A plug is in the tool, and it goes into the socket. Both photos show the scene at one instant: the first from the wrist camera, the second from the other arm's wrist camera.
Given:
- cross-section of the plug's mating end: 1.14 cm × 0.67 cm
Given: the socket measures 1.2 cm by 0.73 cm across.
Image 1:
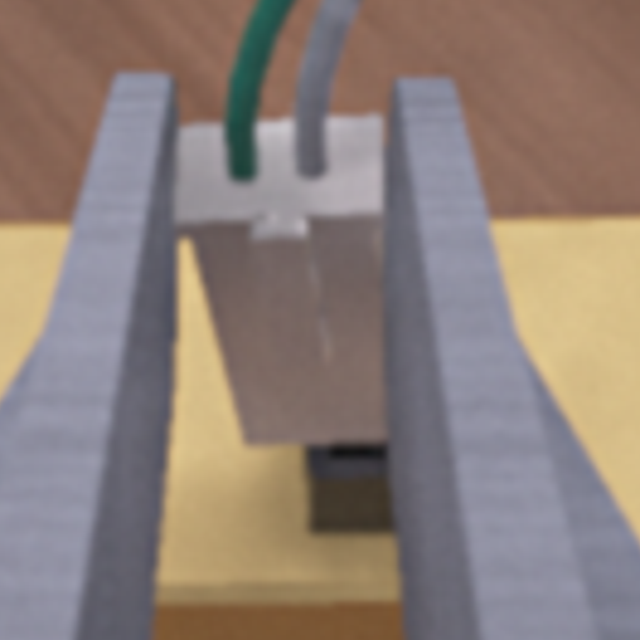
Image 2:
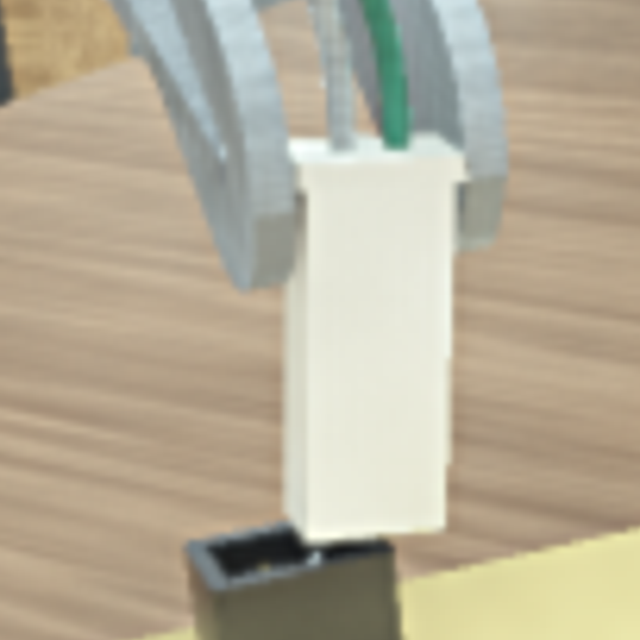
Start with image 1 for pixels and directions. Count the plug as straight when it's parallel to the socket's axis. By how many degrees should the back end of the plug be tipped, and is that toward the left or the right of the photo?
7°, toward the right.
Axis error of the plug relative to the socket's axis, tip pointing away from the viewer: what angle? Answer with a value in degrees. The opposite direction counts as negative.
1
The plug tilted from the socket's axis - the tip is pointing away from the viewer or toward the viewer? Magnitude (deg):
Away, 1°
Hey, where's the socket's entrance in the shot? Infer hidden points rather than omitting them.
(408, 413)
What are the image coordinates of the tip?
(322, 405)
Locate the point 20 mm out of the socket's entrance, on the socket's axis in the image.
(426, 265)
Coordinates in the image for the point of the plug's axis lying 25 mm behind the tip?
(286, 213)
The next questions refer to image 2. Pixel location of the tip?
(364, 523)
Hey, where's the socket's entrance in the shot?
(287, 546)
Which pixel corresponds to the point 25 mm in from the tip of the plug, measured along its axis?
(368, 214)
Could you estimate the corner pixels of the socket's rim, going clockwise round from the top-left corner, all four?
(204, 545), (345, 515), (373, 547), (226, 579)
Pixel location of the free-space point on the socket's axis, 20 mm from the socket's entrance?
(258, 306)
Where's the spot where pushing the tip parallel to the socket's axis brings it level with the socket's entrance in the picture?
(365, 532)
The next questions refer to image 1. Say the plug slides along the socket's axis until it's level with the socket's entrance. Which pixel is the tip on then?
(322, 410)
